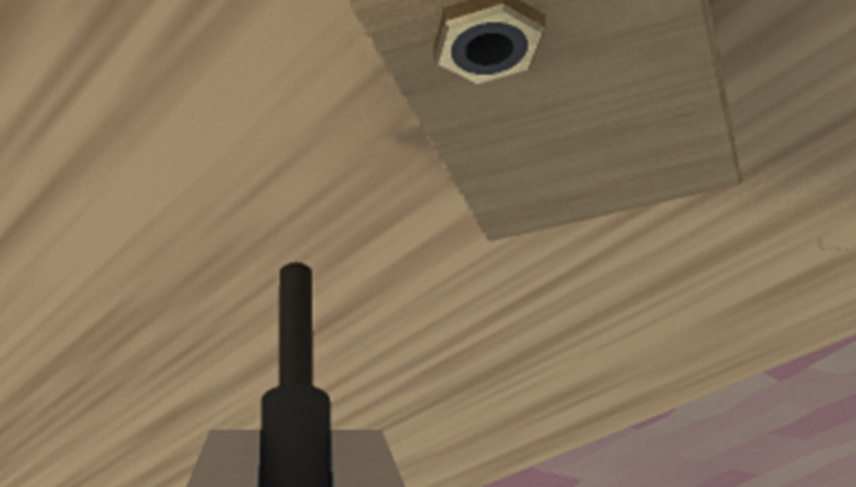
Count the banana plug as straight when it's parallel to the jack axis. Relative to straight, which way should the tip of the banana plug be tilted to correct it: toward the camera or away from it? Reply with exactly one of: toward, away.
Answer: toward
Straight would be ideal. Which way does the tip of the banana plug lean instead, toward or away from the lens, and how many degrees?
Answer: Away from the lens, 4.3°
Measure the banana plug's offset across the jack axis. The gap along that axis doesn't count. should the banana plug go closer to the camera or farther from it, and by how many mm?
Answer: closer to the camera, 34.9 mm
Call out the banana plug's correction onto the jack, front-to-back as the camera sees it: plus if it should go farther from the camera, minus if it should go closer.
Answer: -34.9 mm
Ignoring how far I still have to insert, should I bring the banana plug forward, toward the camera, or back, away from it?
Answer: I should bring it forward.
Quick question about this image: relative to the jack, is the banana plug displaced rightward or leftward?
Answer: It's displaced leftward.
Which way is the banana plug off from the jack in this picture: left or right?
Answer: left
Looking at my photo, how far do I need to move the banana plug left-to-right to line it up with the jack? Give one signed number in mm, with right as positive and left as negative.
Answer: +20.7 mm
